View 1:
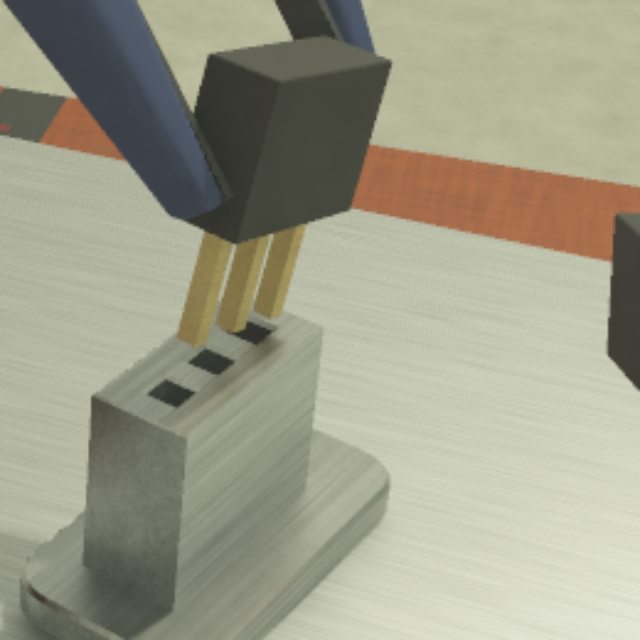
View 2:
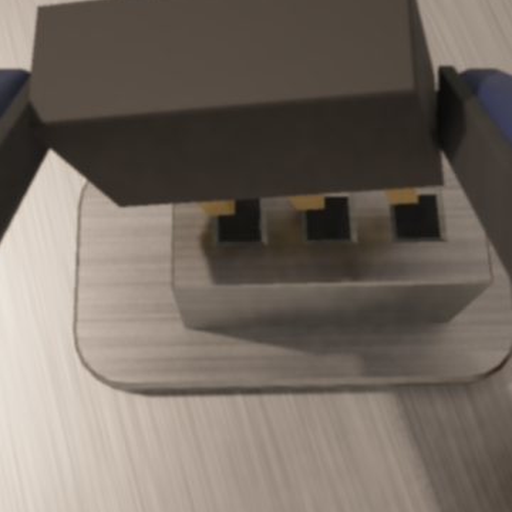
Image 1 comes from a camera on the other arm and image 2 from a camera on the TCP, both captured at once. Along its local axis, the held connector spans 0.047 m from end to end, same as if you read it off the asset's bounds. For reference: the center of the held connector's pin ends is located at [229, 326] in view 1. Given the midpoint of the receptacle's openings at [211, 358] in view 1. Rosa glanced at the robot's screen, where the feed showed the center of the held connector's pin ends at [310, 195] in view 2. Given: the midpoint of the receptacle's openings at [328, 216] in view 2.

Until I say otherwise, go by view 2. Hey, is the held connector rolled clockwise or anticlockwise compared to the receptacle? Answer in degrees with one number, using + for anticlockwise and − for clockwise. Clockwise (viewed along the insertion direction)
-2

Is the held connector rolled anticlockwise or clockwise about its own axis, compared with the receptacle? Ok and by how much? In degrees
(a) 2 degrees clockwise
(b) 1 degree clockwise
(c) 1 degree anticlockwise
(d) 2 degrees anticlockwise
a

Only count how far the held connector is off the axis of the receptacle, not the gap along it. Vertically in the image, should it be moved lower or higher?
Lower

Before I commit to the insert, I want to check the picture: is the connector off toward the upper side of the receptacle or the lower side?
It's off toward the upper side in the picture.

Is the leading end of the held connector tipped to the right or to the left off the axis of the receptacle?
right

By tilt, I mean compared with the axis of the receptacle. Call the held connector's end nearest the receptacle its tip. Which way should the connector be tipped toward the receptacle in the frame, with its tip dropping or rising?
rising

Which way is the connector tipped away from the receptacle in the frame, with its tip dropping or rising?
dropping
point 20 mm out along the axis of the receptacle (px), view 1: [220, 254]
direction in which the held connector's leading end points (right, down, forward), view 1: [-0.21, 0.94, 0.28]
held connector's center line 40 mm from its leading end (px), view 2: [232, 75]
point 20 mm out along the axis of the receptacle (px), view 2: [340, 175]
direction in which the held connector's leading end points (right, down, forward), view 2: [0.27, 0.46, 0.85]
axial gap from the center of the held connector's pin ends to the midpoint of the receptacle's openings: 5.6 mm
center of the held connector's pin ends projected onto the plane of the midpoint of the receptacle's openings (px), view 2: [308, 206]
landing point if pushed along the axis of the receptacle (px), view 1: [227, 354]
